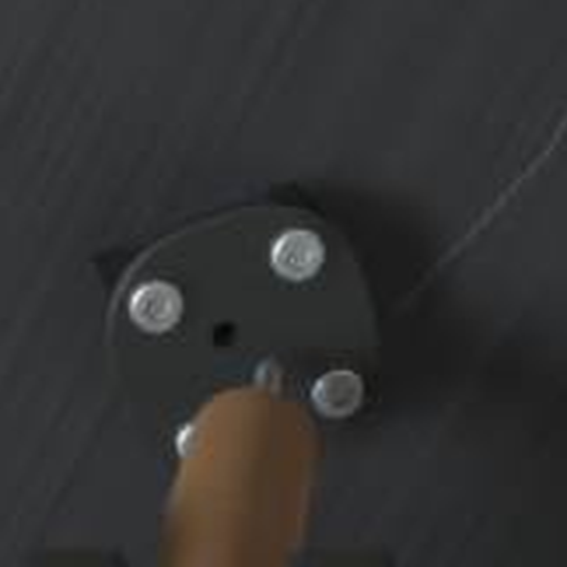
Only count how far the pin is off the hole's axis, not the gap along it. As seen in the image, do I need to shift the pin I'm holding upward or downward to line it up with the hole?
upward
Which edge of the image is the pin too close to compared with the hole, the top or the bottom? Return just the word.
bottom
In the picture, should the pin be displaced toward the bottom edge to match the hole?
No
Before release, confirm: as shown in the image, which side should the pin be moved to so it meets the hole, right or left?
Left
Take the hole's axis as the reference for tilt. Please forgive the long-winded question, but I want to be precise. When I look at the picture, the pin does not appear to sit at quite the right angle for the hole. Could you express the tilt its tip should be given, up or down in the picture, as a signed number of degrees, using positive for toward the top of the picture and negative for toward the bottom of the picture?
-2°
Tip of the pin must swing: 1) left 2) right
1
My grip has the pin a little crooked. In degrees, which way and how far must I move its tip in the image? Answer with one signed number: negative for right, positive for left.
19°
